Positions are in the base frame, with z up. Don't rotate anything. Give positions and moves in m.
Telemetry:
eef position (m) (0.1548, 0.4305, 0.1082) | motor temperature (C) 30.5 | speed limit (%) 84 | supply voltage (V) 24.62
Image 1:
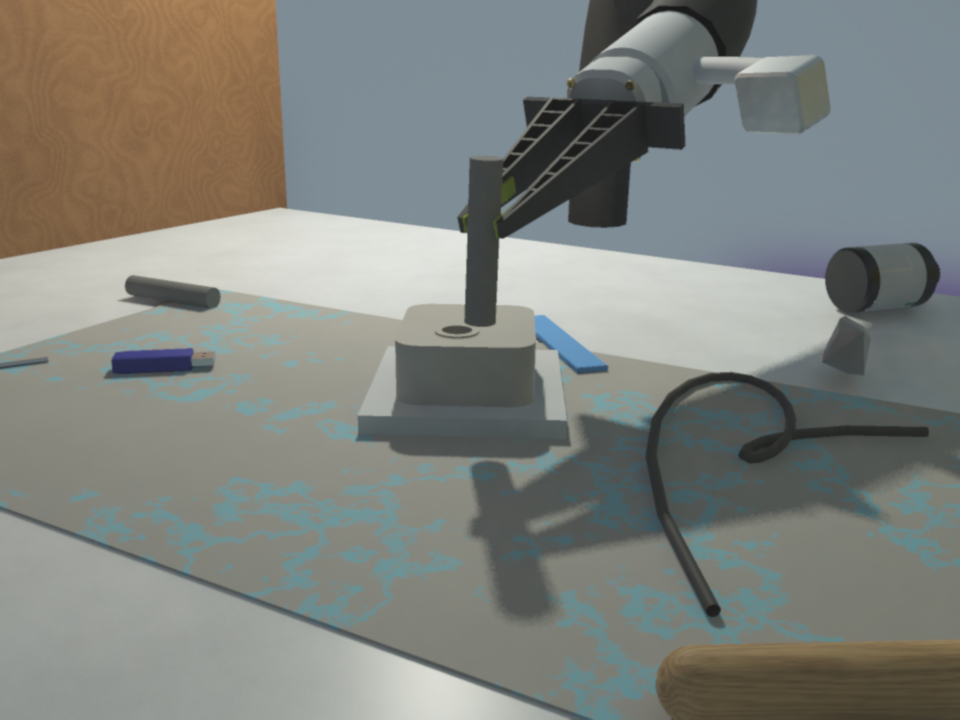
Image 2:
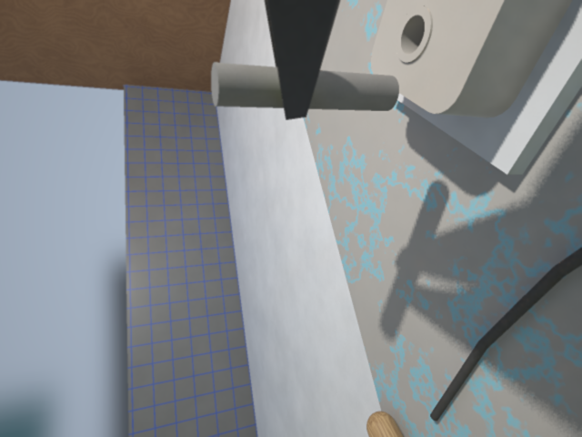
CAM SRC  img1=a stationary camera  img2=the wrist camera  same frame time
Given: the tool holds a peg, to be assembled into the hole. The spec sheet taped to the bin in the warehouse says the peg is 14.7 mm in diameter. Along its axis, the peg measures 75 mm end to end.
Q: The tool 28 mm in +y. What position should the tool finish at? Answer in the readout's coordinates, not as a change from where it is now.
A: (0.1548, 0.4585, 0.1082)
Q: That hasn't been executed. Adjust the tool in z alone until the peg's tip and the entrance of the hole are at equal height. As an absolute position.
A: (0.1548, 0.4305, 0.0976)
